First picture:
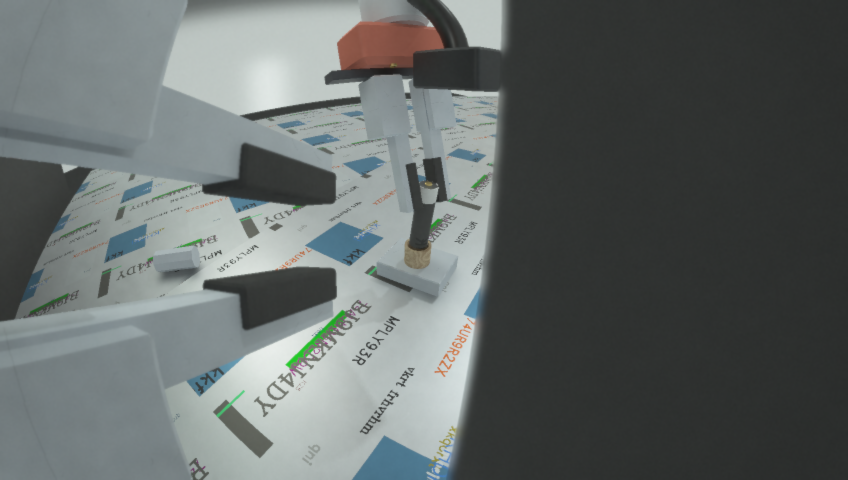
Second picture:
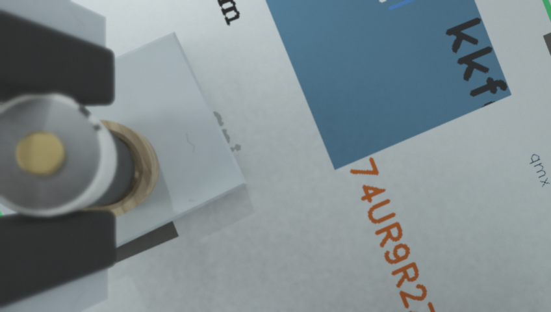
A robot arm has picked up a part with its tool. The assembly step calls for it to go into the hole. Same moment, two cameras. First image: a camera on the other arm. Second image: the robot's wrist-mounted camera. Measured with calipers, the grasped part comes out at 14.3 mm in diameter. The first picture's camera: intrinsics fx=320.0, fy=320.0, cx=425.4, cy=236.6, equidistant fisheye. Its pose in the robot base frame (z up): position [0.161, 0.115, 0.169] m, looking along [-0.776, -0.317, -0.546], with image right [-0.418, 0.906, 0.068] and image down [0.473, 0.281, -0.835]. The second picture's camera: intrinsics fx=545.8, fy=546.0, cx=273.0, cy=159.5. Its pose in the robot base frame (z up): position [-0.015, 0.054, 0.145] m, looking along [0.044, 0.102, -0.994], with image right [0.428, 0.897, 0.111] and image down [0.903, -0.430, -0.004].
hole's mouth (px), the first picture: (418, 244)
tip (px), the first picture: (418, 243)
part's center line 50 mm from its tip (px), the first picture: (428, 184)
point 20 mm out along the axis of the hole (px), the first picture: (419, 221)
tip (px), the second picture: (99, 169)
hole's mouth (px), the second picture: (100, 169)
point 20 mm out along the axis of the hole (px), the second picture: (76, 171)
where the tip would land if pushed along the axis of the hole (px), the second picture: (100, 169)
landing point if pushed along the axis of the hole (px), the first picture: (418, 244)
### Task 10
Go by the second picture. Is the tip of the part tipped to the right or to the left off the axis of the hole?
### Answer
left
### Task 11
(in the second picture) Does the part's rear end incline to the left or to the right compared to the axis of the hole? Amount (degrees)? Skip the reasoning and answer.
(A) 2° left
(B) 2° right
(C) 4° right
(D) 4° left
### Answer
C
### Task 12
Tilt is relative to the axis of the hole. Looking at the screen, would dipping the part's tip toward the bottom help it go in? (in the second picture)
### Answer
No
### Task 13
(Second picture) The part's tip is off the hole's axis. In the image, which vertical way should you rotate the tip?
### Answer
Up
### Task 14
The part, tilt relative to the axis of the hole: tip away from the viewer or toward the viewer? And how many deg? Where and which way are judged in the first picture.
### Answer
away, 1°
